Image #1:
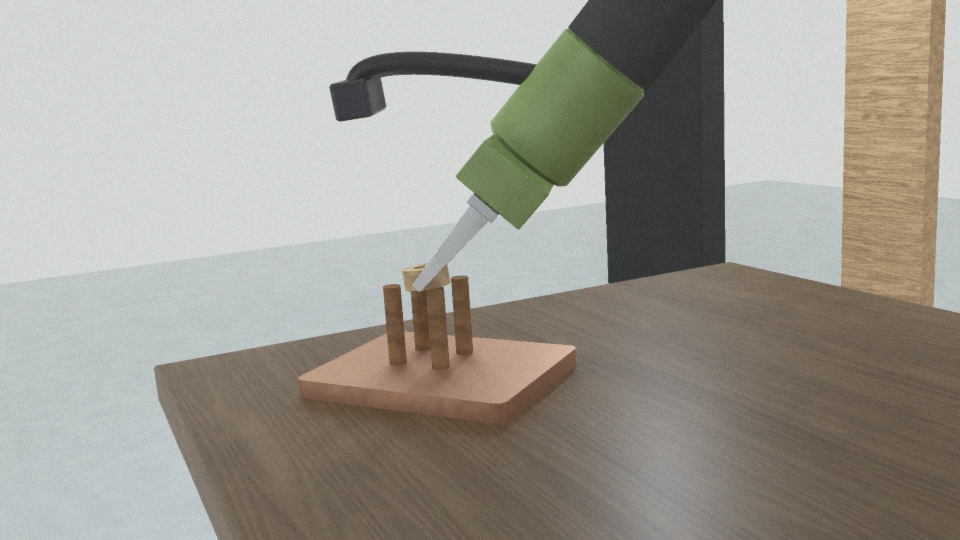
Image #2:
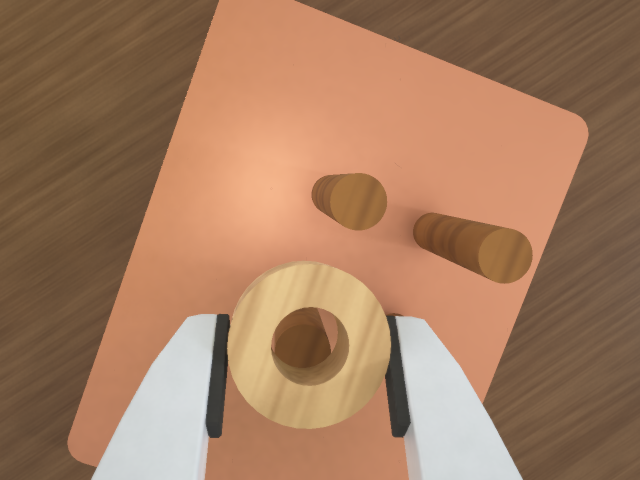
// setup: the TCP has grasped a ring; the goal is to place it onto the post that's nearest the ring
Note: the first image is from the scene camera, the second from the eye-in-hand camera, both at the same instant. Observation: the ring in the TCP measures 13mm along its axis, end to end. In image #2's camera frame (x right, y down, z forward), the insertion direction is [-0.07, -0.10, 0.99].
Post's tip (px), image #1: (434, 288)
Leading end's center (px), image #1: (427, 286)
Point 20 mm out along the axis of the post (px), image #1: (432, 258)
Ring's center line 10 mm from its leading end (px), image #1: (425, 271)
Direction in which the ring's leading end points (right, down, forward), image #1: [0.16, 0.98, 0.15]
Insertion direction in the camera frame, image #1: [0.06, 0.98, 0.21]
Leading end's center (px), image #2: (303, 333)
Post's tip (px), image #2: (302, 352)
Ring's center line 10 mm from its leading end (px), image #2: (308, 342)
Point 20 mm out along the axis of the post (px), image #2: (309, 388)
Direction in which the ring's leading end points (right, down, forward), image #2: [-0.11, 0.00, 0.99]
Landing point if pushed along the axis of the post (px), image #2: (303, 331)
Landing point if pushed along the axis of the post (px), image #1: (428, 288)
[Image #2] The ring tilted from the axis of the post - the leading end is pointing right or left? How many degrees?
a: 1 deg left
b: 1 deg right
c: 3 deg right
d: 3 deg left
d
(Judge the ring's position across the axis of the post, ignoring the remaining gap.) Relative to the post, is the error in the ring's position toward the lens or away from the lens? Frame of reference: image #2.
Toward the lens
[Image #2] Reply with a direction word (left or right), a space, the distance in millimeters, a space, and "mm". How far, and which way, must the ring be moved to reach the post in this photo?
left 1 mm
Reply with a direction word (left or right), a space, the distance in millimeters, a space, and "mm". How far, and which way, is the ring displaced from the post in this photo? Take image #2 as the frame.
right 1 mm
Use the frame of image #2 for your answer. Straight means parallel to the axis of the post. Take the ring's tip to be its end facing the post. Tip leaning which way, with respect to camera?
Away from the camera.
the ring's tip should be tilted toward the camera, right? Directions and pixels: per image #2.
yes
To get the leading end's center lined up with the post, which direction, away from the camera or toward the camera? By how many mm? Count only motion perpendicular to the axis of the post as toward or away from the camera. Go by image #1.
Toward, 1 mm
